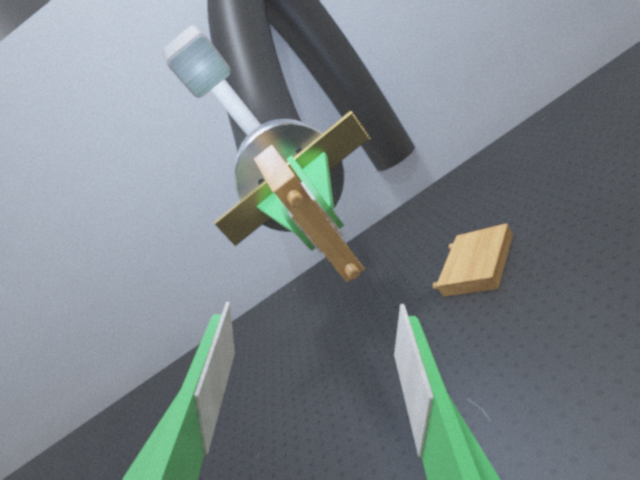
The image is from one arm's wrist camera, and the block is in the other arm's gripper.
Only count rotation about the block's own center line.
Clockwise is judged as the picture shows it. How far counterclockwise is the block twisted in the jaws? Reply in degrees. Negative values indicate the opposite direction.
-2

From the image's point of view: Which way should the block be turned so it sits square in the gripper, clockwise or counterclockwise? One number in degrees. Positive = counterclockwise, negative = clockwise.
2

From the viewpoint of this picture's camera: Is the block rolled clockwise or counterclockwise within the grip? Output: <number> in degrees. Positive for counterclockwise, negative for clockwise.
-2
